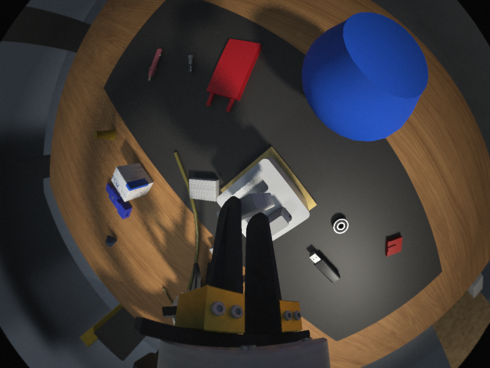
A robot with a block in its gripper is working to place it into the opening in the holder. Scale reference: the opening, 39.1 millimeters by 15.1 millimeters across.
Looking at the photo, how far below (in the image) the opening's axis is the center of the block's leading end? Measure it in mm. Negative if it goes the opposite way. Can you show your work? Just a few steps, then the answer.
Leading end at (254, 207), opening at (246, 195)
Gap along the axis ≈ 18.0 mm
Pushed straight in, it lands at (259, 201)
Its miss has a component of 5.0 px down in the image
Scale that way ≈ 1.13 px/mm
Offset = 5.0 / 1.13 = 4.4 mm
So: 4.4

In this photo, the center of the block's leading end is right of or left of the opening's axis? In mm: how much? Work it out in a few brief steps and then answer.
Leading end at (254, 207), opening at (246, 195)
Gap along the axis ≈ 18.0 mm
Pushed straight in, it lands at (259, 201)
Its miss has a component of 12.8 px right
Scale that way ≈ 1.15 px/mm
Offset = 12.8 / 1.15 = 11.1 mm
So: Right, 11.1 mm

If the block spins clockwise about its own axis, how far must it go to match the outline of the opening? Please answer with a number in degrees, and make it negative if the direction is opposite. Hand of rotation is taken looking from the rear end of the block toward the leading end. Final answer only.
-9

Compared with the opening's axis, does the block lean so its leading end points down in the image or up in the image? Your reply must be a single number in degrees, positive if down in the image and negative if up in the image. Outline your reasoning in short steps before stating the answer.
Leading end at (254, 207)
10 mm back along its center line: (246, 209)
If it were straight, that would be at (251, 212)
The difference has a component of 2.3 px up in the image
At about 1.34 px/mm, that's 2.3 / 1.34 = 1.7 mm
Its rear end leans asin(1.7 / 10) = 10° that way, so its leading end points down in the image
So: 10

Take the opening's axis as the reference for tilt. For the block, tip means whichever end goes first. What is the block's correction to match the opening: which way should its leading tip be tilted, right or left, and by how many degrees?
Left, 25 degrees

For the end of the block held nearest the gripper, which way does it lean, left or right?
left

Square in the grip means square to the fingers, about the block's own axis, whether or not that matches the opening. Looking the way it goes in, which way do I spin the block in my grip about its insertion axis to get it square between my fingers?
Counterclockwise

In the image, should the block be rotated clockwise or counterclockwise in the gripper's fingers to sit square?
counterclockwise
